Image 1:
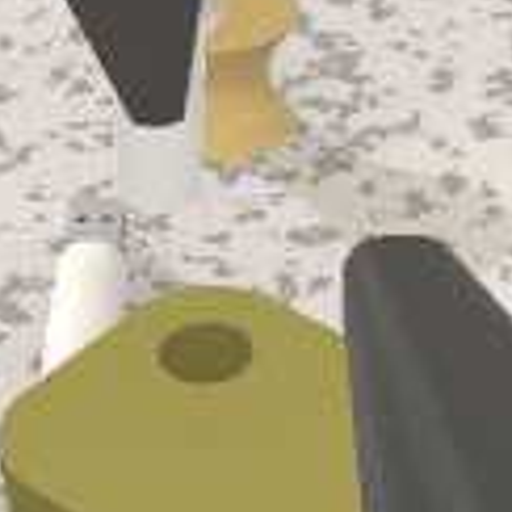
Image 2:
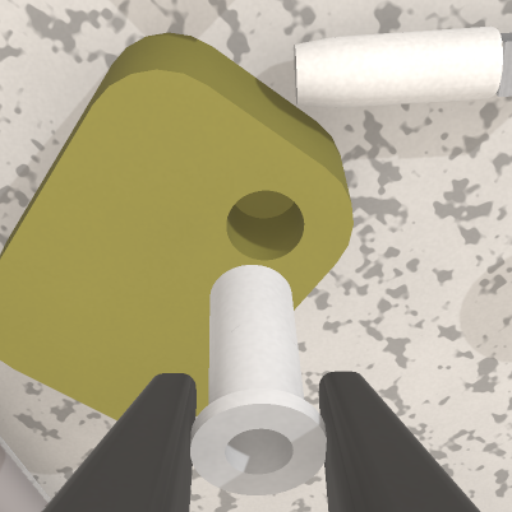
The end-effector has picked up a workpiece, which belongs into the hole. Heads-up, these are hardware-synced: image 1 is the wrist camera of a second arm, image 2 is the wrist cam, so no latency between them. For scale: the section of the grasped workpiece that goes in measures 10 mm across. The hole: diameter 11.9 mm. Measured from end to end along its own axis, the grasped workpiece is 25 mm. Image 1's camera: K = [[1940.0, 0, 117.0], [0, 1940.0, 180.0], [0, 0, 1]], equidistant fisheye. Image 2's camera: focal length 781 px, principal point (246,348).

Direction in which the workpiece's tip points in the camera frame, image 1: [0.00, 0.83, 0.56]
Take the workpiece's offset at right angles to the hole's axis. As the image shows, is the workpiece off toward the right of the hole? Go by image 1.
No
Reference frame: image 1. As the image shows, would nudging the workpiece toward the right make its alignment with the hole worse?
No
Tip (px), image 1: (157,188)
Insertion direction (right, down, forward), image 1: [0.08, 0.82, 0.57]
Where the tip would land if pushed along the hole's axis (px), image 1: (172,363)
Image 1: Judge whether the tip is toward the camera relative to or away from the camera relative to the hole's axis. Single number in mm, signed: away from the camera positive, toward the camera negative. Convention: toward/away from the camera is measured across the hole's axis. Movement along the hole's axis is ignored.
-1.5
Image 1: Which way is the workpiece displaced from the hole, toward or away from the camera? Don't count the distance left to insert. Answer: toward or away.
toward
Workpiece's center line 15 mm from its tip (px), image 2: (255,383)
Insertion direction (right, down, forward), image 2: [0.00, -0.60, 0.80]
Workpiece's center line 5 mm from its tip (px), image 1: (158,151)
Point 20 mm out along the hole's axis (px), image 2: (267,297)
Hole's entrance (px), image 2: (265,226)
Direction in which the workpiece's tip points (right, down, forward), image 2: [-0.03, -0.66, 0.75]
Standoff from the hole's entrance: 26.3 mm
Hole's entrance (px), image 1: (206,352)
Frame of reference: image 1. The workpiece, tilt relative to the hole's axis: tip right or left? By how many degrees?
5 deg left
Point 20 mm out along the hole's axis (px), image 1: (196,221)
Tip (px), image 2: (250,298)
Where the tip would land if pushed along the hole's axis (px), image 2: (251,202)
